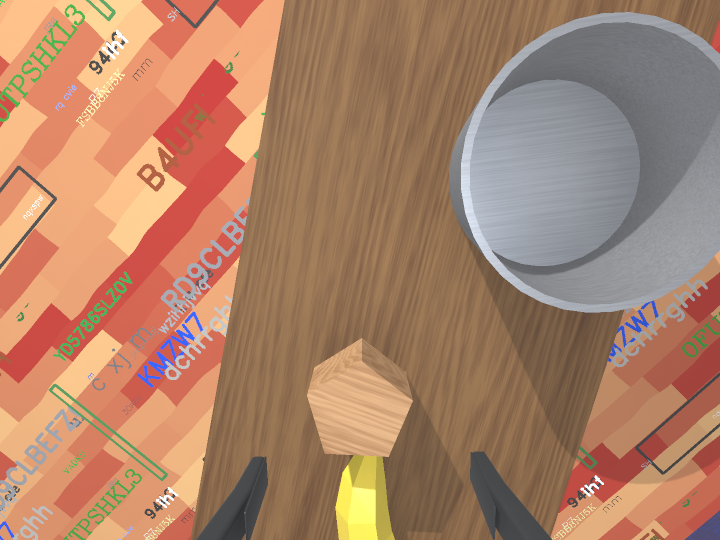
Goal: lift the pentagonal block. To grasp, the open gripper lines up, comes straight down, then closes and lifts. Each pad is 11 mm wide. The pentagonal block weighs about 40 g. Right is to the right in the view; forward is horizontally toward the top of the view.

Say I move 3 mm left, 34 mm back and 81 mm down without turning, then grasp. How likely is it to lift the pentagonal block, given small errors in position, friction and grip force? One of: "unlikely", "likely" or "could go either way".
could go either way
